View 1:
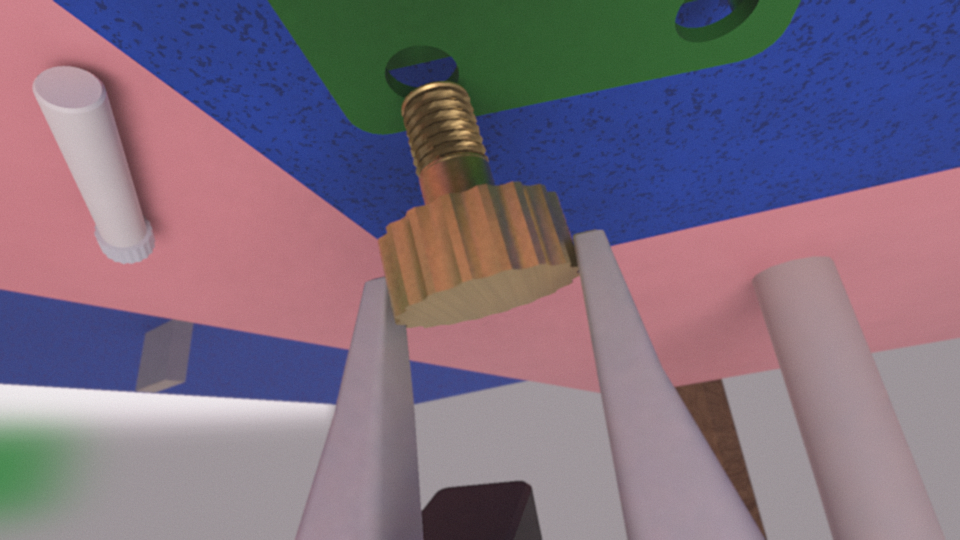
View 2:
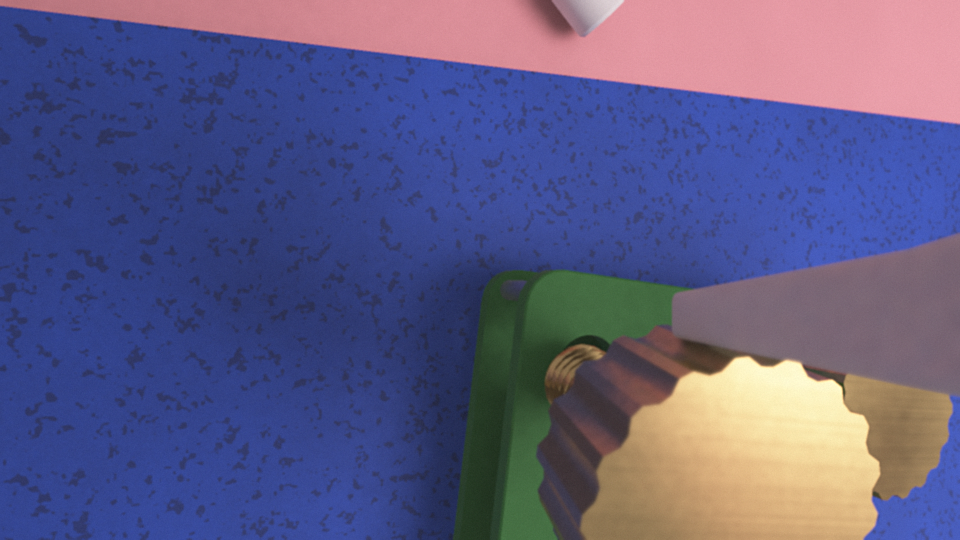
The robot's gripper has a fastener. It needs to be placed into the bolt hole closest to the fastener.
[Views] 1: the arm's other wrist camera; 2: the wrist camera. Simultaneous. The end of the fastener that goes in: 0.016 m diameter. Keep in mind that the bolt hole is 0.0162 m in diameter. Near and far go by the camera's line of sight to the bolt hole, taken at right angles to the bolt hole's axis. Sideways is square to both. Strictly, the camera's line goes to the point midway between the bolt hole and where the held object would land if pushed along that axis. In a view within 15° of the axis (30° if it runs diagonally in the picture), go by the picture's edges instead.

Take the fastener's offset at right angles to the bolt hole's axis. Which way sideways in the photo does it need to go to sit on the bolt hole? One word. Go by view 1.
left

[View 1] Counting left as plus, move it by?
2.3 mm

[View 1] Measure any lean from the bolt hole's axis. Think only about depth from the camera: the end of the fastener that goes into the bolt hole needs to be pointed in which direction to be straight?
Away from the camera

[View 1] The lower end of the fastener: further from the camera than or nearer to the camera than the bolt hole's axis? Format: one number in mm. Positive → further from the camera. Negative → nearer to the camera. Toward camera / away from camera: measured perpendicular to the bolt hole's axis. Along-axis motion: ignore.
4.2

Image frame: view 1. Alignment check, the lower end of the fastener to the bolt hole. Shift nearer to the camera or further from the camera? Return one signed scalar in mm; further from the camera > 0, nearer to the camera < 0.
-4.2

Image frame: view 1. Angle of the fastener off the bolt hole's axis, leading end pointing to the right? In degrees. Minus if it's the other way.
-10
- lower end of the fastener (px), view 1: [434, 102]
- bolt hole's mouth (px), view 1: [422, 75]
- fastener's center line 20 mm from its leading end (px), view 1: [456, 181]
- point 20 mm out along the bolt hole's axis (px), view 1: [426, 150]
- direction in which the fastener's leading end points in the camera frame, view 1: [-0.26, -0.93, 0.26]
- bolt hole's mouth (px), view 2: [588, 371]
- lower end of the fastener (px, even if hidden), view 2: [579, 380]
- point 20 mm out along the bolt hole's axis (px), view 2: [650, 393]
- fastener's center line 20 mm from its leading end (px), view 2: [625, 421]
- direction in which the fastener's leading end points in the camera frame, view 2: [-0.19, -0.12, 0.97]
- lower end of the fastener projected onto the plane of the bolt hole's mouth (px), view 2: [569, 376]
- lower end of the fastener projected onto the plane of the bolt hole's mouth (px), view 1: [433, 89]
